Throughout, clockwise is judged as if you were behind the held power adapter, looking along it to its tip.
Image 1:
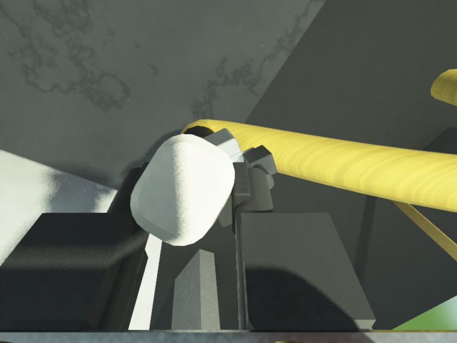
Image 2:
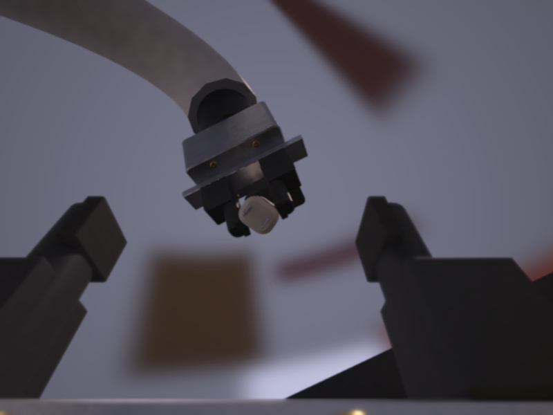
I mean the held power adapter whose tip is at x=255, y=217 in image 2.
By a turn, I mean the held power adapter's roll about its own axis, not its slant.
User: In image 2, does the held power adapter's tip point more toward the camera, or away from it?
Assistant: Toward

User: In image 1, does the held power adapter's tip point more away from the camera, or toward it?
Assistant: Away

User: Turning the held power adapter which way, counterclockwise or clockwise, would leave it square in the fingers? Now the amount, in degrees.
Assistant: 30° counterclockwise
